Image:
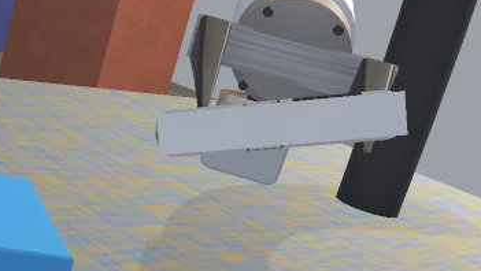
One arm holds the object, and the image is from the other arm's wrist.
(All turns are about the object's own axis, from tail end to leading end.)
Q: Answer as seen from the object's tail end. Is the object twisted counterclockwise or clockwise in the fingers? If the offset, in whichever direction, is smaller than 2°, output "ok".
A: Clockwise
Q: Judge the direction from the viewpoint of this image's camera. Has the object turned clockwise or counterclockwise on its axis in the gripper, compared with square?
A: Counterclockwise
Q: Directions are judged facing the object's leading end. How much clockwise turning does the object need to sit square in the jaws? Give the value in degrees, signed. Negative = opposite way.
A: 21
